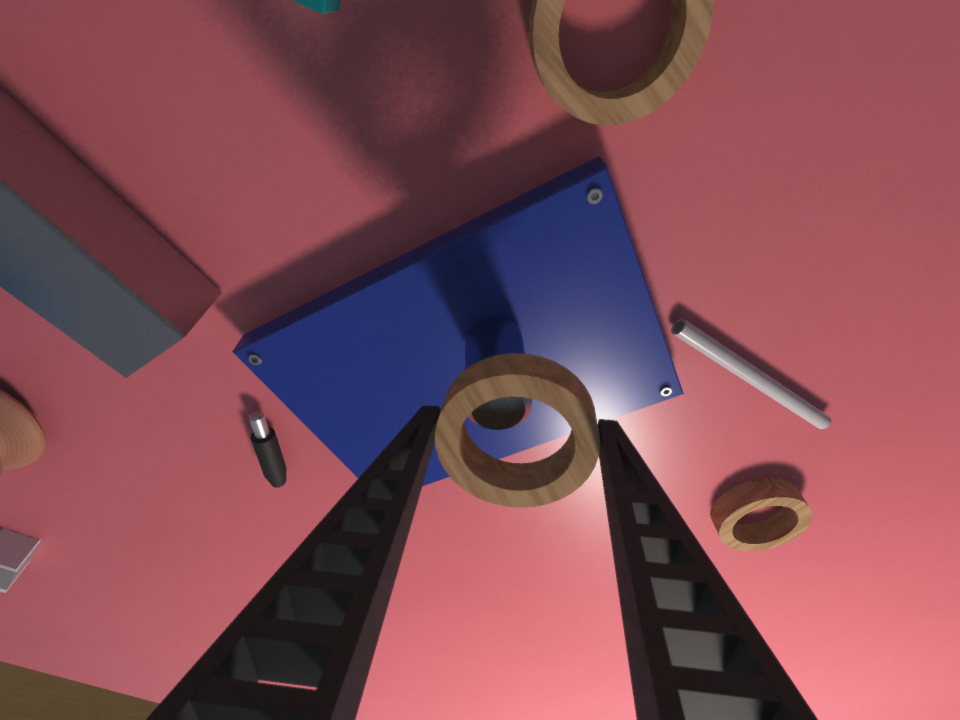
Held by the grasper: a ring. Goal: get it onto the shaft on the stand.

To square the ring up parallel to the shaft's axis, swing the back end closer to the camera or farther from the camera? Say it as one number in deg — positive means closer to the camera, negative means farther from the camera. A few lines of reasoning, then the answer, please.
If it were straight, the ring would be seen about 43° from end-on
It's seen about 35° from end-on
Its back end leans 43 - 35 = 8° closer to the camera, so its leading end points farther from the camera
Final answer: -8

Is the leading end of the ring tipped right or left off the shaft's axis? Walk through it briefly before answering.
Leading end at (517, 420)
10 mm back along its center line: (516, 443)
If it were straight, that would be at (520, 448)
The difference has a component of 4.3 px left
At about 4.06 px/mm, that's 4.3 / 4.06 = 1.1 mm
Its back end leans asin(1.1 / 10) = 6° that way, so its leading end points right
Final answer: right

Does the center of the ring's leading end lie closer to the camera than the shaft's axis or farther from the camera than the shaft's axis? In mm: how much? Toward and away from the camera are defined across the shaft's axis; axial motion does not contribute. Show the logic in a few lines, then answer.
Leading end at (517, 420), shaft at (498, 410)
Gap along the axis ≈ 3.8 mm
Pushed straight on, it lands at (516, 410)
Its miss has a component of 2.0 px farther from the camera
Scale that way ≈ 2.77 px/mm
Offset = 2.0 / 2.77 = 0.7 mm
Final answer: 0.7 mm farther
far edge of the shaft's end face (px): (500, 429)
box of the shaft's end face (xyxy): [471, 389, 525, 429]
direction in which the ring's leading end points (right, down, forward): [0.11, -0.48, 0.87]
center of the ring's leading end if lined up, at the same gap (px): (499, 420)
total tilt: 11°
